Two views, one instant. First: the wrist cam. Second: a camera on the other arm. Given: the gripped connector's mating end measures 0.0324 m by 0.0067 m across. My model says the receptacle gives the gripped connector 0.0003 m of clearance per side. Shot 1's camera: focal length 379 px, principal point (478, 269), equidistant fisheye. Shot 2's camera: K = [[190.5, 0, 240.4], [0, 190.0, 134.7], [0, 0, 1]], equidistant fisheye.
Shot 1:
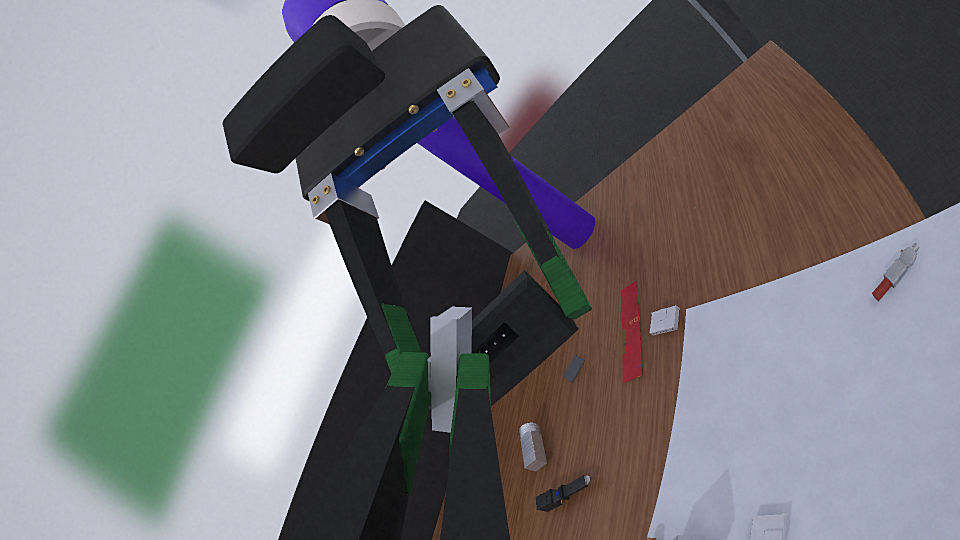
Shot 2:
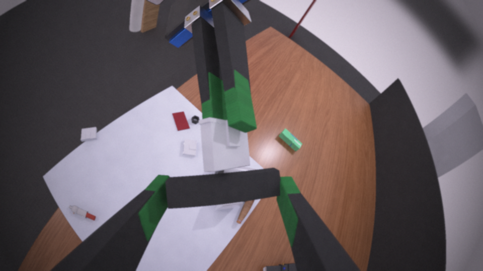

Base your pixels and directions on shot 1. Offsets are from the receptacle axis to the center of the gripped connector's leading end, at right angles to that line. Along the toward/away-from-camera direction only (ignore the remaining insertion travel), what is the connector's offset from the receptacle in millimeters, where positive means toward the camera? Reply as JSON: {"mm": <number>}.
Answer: {"mm": 2.1}
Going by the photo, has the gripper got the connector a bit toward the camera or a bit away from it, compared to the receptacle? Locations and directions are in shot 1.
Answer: A bit toward the camera, 2.1 mm.
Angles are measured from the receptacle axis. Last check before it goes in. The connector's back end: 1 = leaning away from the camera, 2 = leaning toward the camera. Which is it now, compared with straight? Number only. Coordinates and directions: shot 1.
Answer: 2
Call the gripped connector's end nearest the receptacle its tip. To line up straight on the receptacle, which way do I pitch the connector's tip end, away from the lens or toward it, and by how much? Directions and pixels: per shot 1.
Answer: Toward the lens, 5°
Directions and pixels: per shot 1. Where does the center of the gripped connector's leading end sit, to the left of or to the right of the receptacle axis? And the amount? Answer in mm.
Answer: 5.8 mm left
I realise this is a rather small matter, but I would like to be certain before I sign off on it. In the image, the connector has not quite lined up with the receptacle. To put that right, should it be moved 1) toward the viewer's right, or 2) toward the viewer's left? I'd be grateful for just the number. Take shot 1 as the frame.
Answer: 1
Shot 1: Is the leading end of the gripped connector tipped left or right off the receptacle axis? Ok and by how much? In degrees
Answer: 7° right
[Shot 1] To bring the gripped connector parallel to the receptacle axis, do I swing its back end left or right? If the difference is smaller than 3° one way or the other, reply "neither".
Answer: Right
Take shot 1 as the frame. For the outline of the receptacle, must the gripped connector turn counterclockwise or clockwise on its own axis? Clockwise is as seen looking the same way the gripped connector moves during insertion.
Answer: Clockwise
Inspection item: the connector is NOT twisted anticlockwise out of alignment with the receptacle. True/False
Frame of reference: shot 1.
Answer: False
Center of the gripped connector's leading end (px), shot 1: (461, 354)
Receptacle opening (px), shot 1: (477, 360)
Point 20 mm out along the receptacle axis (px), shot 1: (473, 387)
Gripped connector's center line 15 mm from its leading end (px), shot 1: (451, 367)
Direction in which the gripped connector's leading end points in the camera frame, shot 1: [0.16, -0.06, 0.98]
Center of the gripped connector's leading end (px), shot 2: (229, 168)
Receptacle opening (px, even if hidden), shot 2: (225, 173)
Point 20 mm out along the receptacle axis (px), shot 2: (222, 138)
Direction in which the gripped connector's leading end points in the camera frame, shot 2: [0.09, 0.99, -0.11]
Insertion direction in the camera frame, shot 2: [0.12, 0.96, -0.25]
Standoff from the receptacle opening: 2.1 mm
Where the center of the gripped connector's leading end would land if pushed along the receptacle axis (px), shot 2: (230, 172)
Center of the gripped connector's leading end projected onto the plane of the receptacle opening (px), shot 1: (462, 351)
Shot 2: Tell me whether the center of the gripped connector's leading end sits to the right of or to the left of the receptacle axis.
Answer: Right
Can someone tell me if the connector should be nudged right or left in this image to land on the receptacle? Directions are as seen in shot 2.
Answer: It should be nudged left.
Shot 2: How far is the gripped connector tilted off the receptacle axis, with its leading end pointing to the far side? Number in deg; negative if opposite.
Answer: 8
